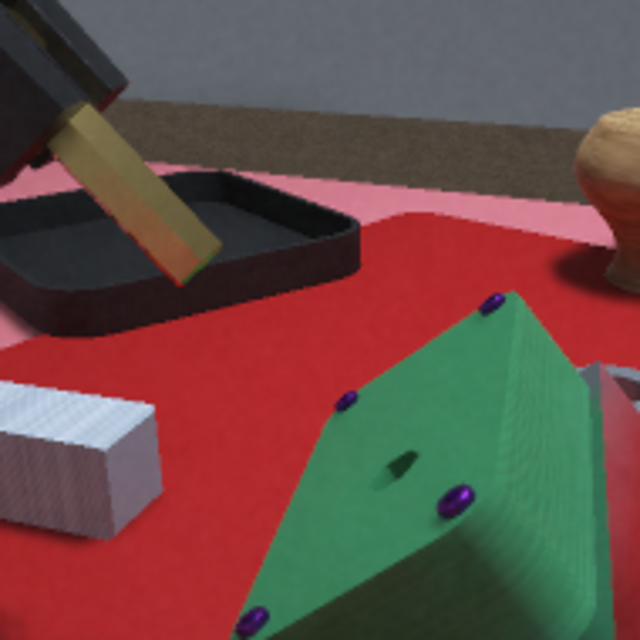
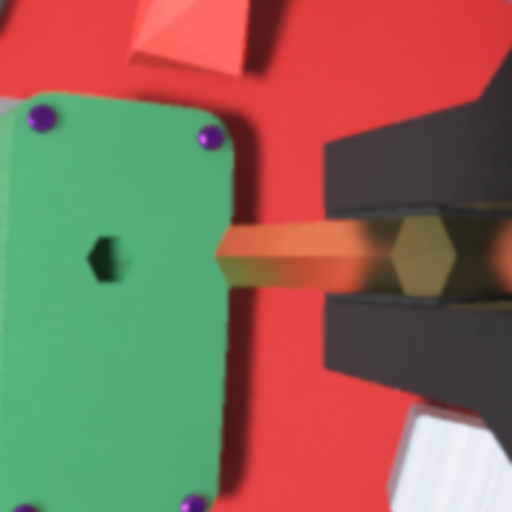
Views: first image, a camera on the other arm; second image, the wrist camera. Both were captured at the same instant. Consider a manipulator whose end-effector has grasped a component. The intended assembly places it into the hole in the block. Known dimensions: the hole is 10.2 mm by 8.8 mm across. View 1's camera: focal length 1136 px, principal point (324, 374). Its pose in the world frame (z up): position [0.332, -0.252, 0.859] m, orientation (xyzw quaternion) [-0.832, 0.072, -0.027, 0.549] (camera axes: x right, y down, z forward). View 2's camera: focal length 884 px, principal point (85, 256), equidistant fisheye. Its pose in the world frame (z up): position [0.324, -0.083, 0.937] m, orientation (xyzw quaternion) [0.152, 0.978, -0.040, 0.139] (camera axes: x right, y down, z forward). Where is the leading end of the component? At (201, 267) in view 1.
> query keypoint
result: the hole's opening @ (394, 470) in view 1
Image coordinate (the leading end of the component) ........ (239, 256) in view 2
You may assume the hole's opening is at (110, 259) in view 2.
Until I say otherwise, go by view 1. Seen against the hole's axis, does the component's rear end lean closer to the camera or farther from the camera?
Farther
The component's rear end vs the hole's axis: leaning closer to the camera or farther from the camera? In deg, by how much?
Farther, 2 degrees
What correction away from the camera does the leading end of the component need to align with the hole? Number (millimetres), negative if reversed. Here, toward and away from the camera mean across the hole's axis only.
-1
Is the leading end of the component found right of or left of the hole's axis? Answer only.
Left
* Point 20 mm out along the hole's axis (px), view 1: (312, 371)
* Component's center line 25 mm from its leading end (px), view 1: (79, 139)
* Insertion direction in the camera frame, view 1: [0.62, 0.76, 0.20]
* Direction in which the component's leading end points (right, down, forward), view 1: [0.68, 0.72, 0.16]
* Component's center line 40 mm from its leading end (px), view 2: (445, 256)
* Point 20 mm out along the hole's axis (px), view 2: (156, 259)
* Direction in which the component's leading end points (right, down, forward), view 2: [-0.43, 0.00, 0.90]
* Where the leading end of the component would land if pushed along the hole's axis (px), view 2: (124, 257)
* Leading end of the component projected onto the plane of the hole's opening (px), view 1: (379, 481)
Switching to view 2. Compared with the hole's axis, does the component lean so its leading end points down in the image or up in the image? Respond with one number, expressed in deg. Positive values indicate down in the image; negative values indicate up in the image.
0
